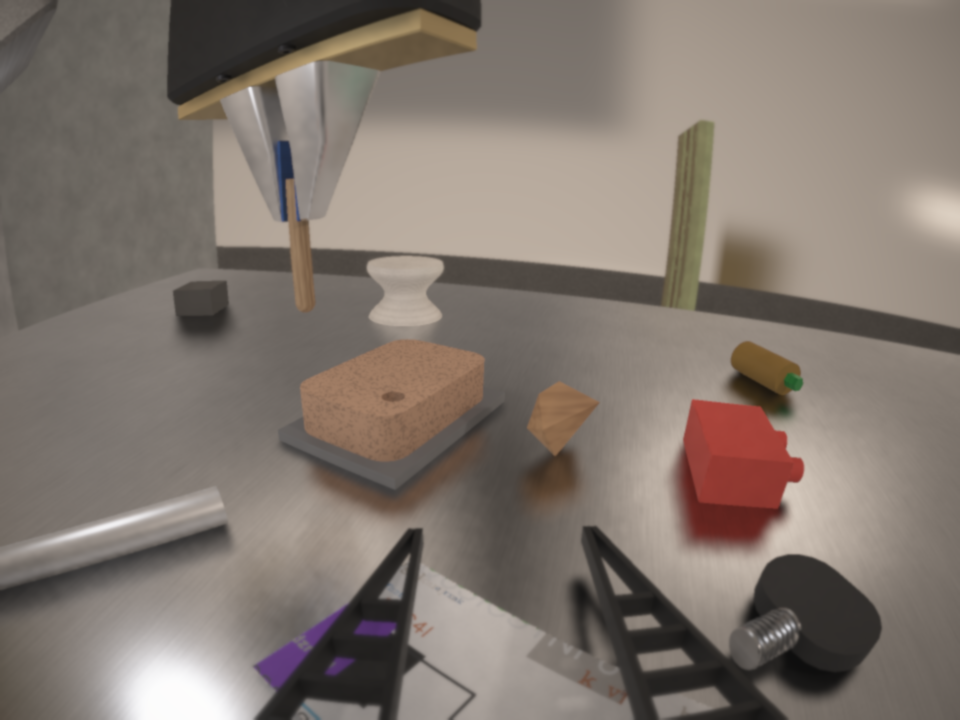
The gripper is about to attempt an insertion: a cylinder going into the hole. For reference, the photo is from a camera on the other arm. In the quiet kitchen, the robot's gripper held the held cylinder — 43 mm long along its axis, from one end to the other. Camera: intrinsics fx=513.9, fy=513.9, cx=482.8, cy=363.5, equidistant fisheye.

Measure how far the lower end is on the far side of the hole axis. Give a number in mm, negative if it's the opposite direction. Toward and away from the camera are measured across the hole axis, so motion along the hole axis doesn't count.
+21

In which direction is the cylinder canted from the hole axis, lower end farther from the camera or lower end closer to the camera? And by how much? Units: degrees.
Closer, 3°

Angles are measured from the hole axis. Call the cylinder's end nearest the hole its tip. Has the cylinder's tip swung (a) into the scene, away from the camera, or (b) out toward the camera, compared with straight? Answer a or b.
b

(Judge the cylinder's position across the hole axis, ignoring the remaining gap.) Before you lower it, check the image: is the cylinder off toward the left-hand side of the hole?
Yes

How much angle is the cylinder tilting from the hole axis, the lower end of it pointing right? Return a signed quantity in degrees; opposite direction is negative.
+3

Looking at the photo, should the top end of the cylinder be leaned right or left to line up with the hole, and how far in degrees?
Right, 3°
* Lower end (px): [306, 312]
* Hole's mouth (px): [393, 396]
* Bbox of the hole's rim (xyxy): [381, 391, 405, 401]
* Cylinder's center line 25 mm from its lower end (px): [299, 236]
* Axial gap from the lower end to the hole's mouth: 23 mm
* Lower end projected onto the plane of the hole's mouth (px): [311, 376]
